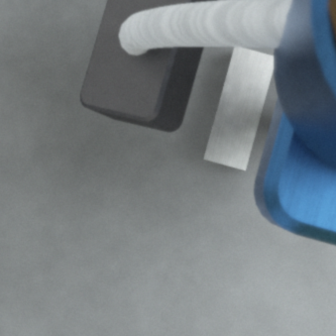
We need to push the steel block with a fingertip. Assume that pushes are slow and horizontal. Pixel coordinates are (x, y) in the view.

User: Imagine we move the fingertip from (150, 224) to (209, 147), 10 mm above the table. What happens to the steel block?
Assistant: It slides along with almost no turn.
